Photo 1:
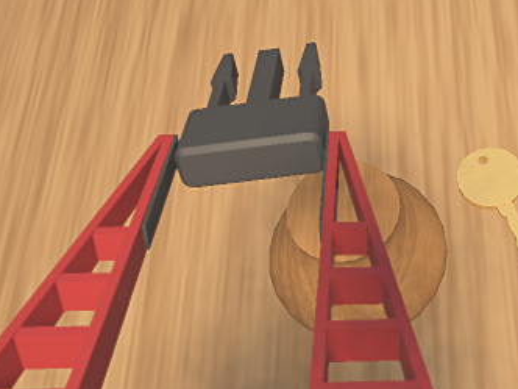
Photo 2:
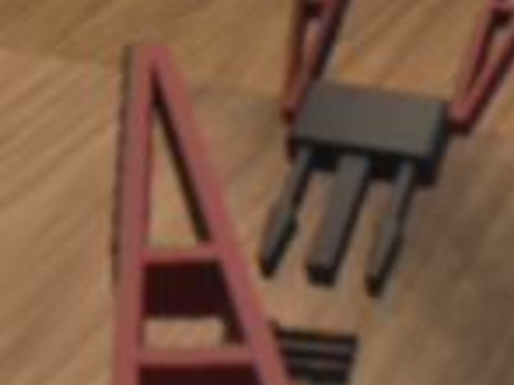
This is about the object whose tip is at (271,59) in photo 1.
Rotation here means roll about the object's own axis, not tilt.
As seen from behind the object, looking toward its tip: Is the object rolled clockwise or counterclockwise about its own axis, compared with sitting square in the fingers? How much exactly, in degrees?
counterclockwise, 7°

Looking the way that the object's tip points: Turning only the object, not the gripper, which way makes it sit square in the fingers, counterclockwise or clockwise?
clockwise

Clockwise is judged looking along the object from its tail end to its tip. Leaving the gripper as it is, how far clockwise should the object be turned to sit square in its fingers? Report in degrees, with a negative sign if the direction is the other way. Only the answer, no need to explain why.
7

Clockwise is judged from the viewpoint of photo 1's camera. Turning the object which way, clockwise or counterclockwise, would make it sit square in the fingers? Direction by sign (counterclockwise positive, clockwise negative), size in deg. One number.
-7
